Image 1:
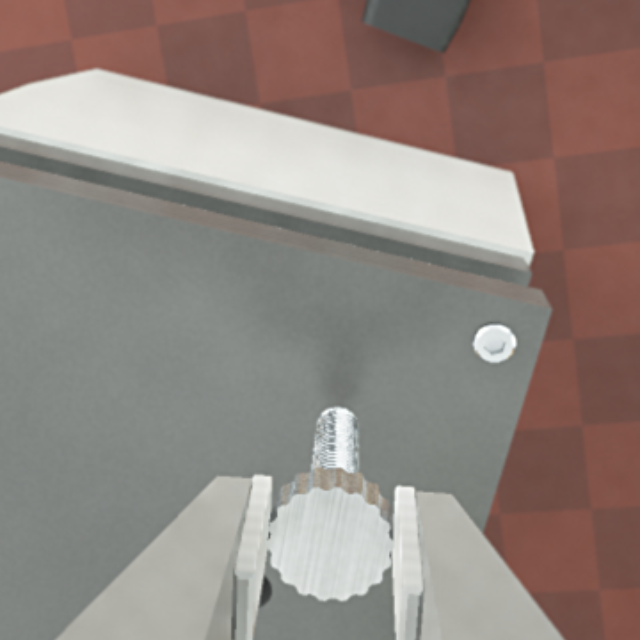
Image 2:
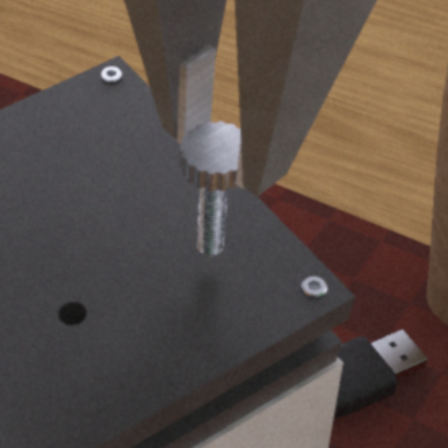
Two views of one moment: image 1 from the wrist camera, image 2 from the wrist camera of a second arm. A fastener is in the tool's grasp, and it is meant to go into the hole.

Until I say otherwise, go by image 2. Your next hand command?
Move the fastener 26.1 mm left and 10.8 mm toward the camera. Then push it straight in.
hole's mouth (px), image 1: (251, 589)
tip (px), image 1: (337, 426)
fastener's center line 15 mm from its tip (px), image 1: (333, 487)
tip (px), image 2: (210, 246)
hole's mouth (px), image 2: (72, 313)
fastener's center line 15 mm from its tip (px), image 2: (213, 192)
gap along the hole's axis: 5.7 mm
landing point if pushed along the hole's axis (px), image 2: (208, 265)
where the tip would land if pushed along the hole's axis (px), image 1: (338, 406)
